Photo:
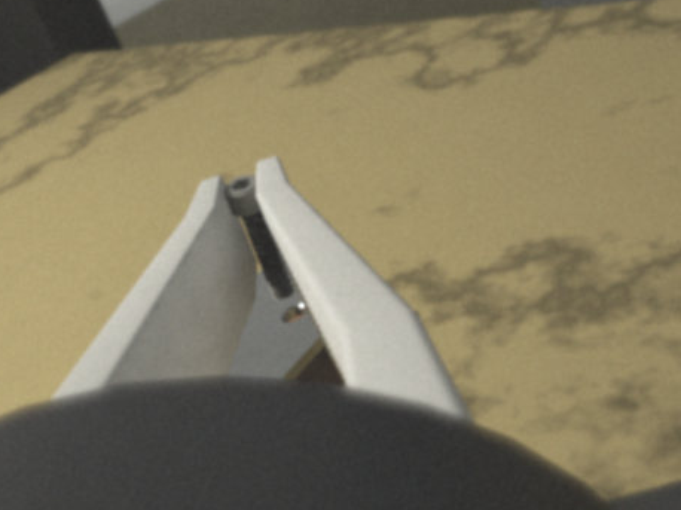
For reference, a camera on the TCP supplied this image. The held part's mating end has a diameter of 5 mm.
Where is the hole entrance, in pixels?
(293, 313)
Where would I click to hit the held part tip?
(283, 293)
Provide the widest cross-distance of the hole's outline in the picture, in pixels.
26 px
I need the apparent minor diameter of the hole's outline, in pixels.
13 px
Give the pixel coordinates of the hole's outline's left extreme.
(282, 318)
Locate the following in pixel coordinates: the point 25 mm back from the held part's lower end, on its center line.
(244, 192)
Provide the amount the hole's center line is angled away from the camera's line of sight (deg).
59°
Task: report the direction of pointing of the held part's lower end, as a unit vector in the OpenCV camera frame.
[0.30, 0.81, 0.50]
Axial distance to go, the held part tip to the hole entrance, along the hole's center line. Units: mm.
9 mm
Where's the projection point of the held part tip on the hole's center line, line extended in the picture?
(278, 279)
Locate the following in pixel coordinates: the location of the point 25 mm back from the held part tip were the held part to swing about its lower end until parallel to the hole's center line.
(237, 190)
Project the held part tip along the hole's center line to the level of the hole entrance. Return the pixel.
(299, 328)
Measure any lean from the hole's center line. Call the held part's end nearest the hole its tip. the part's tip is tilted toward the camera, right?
no
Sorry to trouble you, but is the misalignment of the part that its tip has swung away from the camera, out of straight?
Yes
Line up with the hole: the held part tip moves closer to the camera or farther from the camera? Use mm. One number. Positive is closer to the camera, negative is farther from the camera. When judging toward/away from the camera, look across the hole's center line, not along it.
-6
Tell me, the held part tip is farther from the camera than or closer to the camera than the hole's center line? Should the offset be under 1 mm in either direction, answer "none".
closer
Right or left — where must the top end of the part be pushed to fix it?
It must be pushed to the left.
